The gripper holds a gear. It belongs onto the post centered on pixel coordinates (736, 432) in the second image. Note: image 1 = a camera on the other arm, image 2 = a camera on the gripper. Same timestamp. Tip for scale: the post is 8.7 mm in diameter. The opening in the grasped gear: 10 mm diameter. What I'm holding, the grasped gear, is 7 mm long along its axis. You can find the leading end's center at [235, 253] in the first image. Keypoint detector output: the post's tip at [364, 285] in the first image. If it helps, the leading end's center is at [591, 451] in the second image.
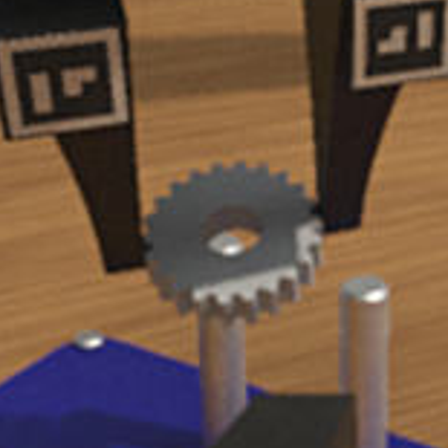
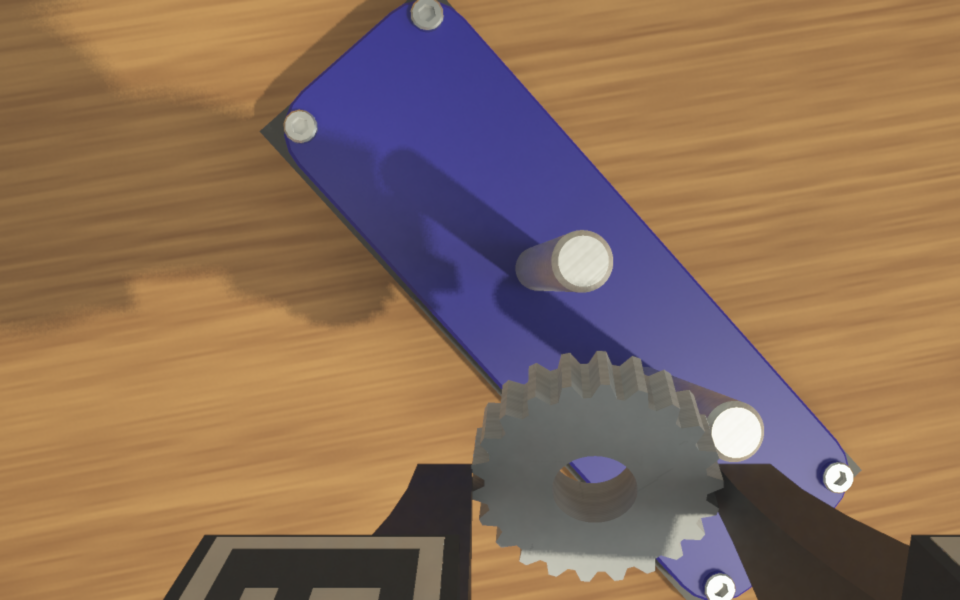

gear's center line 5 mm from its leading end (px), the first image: [233, 236]
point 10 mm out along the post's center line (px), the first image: [364, 235]
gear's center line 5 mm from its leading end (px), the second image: [593, 477]
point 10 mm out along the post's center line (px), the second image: [767, 447]
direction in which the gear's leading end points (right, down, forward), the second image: [0.08, -0.45, 0.89]
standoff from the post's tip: 9.8 mm
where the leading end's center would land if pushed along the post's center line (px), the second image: [576, 436]
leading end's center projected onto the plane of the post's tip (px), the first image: [237, 304]
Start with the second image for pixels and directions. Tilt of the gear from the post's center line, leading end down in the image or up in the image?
up
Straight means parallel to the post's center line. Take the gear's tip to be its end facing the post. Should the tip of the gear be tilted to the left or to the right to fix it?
The tip should be tilted to the left.
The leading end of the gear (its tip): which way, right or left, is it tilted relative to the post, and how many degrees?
Right, 8°
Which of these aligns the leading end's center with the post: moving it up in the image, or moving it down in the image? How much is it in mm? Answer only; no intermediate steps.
up, 0.3 mm
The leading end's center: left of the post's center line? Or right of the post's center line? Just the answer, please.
left
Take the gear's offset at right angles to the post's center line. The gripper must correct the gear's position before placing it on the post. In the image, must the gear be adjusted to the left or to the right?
To the right
